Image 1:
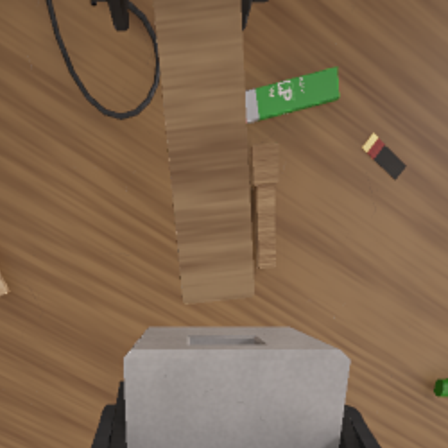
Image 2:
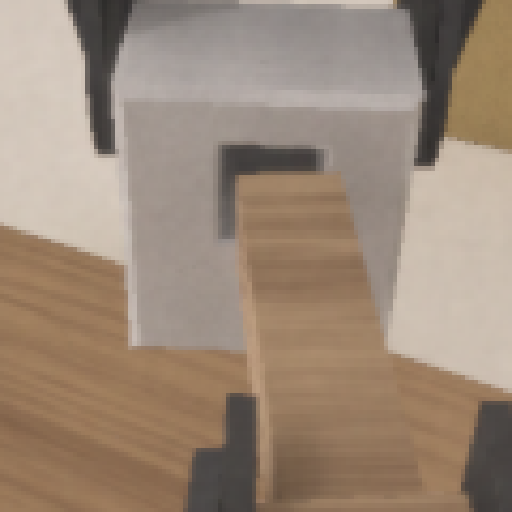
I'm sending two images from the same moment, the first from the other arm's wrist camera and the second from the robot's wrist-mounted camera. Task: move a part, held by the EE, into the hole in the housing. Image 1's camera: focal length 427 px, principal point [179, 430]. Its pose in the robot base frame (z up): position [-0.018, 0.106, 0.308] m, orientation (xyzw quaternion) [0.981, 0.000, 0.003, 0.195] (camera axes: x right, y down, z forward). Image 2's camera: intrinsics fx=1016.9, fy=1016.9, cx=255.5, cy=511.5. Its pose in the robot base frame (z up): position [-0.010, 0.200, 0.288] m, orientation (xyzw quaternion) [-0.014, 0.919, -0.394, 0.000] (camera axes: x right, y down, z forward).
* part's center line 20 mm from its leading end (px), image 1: [205, 158]
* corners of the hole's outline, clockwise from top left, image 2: [218, 146], [326, 150], [318, 245], [218, 241]
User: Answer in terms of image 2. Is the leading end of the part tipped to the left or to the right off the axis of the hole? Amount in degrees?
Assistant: left, 6 deg
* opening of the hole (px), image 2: [270, 197]
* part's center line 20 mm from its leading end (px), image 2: [307, 332]
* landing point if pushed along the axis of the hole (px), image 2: [286, 186]
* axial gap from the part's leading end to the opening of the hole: 6.6 mm
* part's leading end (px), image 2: [286, 217]
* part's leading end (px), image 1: [216, 299]
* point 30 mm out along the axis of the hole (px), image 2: [265, 365]
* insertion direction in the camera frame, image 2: [0.03, -0.73, 0.68]
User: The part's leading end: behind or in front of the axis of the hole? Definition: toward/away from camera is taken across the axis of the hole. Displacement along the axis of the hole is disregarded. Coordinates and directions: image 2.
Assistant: in front
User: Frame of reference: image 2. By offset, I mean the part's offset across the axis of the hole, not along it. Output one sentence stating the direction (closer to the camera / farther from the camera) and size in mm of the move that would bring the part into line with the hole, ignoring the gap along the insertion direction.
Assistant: Move it 1.4 mm farther from the camera.
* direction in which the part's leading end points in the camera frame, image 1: [0.10, 0.94, 0.32]
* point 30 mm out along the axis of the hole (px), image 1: [232, 132]
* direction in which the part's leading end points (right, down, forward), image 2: [-0.08, -0.74, 0.67]
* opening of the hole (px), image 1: [224, 339]
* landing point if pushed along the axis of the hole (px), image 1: [214, 341]
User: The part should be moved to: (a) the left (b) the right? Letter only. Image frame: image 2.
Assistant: a
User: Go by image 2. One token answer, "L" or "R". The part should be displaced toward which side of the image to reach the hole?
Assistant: L
